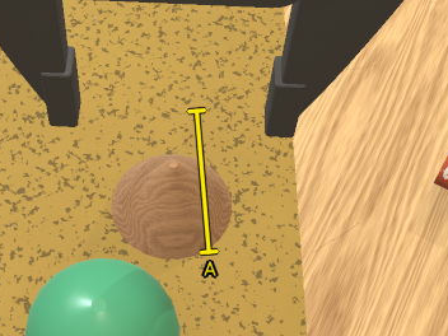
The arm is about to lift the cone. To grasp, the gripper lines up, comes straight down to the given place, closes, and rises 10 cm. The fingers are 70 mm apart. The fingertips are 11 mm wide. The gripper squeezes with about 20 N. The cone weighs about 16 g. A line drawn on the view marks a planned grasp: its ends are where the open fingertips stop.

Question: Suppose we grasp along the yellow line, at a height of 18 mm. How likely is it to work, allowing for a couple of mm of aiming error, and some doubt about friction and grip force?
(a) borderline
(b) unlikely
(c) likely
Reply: b
